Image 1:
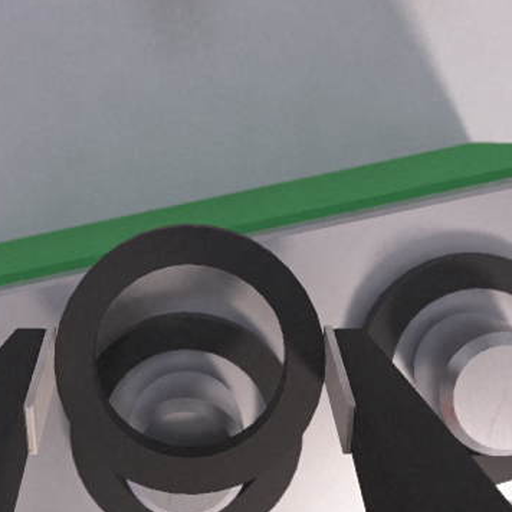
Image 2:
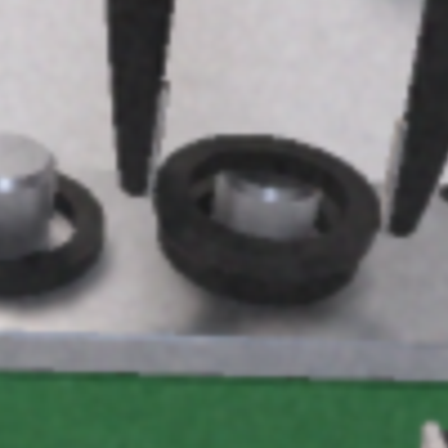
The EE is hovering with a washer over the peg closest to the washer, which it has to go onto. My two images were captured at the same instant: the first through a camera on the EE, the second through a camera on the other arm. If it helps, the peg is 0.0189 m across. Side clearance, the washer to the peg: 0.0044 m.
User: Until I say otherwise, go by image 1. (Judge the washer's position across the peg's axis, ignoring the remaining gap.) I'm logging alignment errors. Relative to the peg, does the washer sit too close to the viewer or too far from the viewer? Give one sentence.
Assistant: It sits too close to the viewer.
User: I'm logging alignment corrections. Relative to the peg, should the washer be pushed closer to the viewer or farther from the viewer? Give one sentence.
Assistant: It should be pushed farther from the viewer.
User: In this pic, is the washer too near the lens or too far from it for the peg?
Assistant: Too near
